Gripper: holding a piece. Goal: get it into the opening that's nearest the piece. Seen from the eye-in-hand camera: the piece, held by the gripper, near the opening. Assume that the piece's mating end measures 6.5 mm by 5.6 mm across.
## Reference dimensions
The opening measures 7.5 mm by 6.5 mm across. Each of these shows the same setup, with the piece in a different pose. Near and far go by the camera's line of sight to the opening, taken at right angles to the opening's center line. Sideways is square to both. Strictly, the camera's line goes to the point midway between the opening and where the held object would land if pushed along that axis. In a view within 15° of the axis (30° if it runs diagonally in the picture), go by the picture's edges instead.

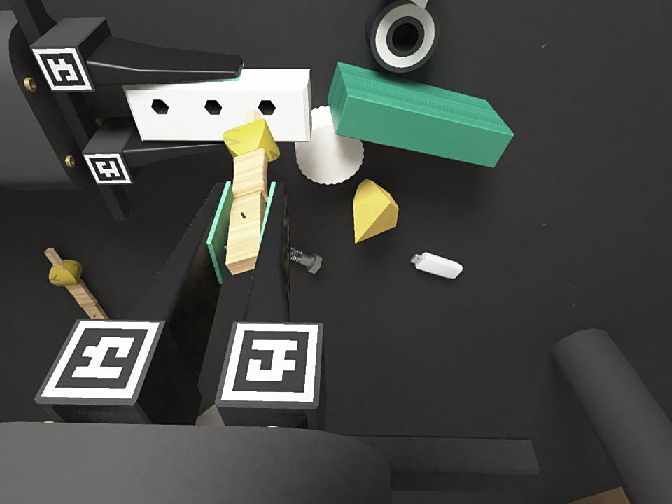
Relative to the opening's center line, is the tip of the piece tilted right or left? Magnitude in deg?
left, 7°
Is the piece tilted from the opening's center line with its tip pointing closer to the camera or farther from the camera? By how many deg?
farther, 4°
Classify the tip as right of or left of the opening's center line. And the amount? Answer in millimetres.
left, 4 mm
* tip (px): [253, 116]
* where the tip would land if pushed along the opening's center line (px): [257, 103]
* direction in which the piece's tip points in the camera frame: [-0.11, -0.69, 0.71]

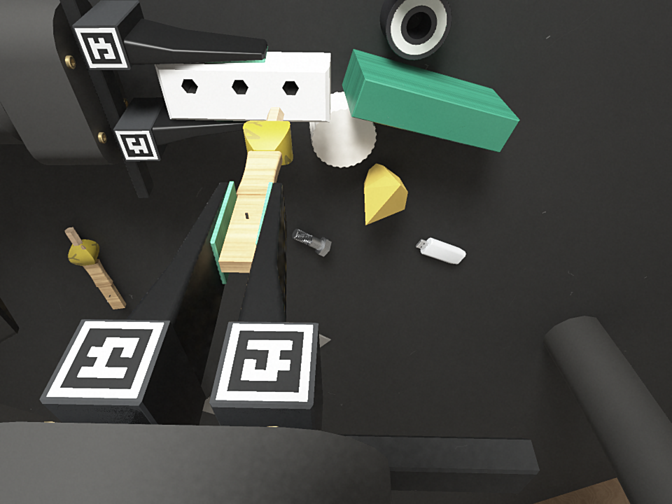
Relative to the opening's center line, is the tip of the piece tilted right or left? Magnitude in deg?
0°
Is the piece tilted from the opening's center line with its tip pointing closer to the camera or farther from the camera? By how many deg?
0°
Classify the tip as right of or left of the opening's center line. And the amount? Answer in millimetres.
left, 3 mm
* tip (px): [276, 113]
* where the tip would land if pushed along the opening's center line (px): [283, 83]
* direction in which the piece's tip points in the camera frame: [0.03, -0.71, 0.70]

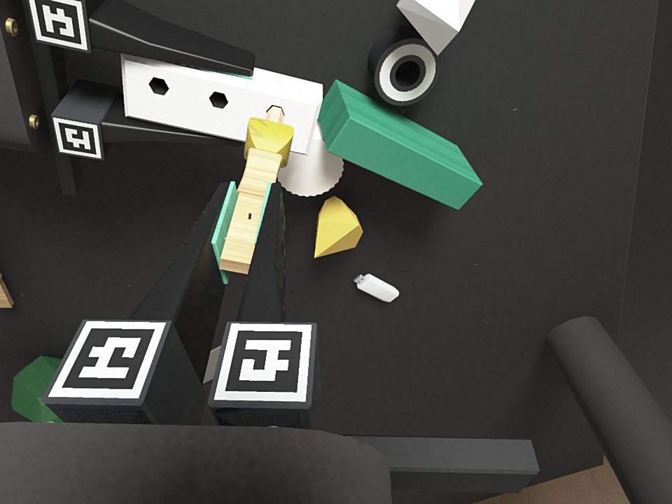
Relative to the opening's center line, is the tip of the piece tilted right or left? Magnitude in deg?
right, 3°
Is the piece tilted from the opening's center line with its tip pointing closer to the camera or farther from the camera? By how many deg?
closer, 1°
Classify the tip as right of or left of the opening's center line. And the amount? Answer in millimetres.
0 mm
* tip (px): [275, 113]
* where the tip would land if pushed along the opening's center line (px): [276, 109]
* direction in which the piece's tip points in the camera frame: [0.02, -0.71, 0.70]

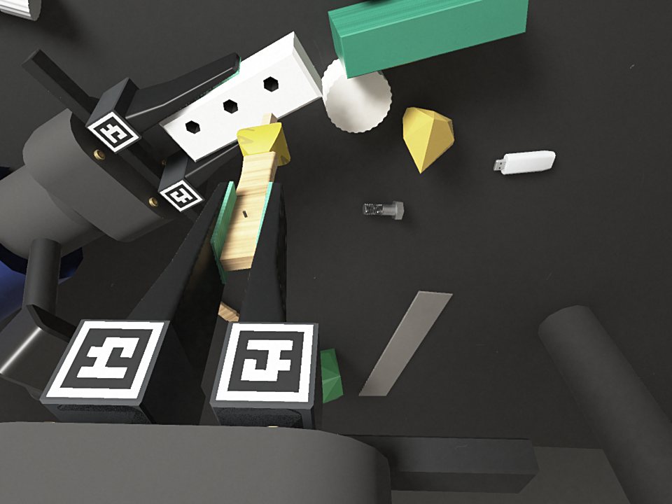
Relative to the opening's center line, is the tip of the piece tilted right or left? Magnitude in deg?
right, 3°
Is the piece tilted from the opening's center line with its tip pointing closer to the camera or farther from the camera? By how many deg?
farther, 5°
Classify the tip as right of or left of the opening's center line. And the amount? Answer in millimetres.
right, 1 mm
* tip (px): [269, 119]
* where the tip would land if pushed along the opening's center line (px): [273, 81]
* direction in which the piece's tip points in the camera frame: [-0.02, -0.68, 0.73]

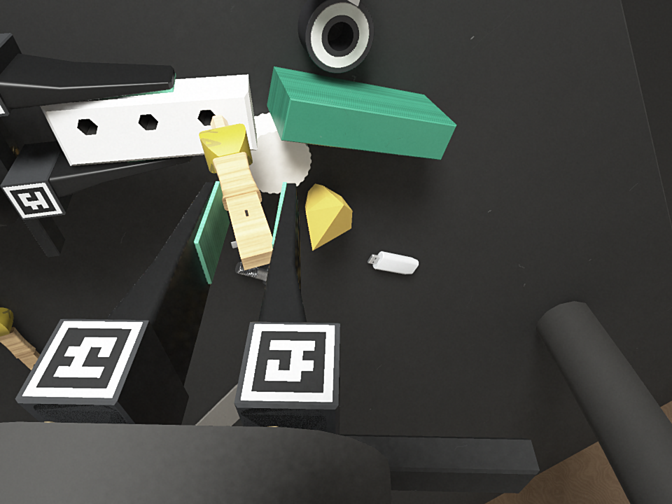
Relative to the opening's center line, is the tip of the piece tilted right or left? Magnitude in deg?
left, 9°
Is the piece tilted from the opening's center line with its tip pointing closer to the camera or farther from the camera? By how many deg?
farther, 4°
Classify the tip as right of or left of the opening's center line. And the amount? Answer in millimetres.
right, 4 mm
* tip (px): [218, 121]
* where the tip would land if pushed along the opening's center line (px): [218, 121]
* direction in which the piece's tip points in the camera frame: [-0.32, -0.65, 0.69]
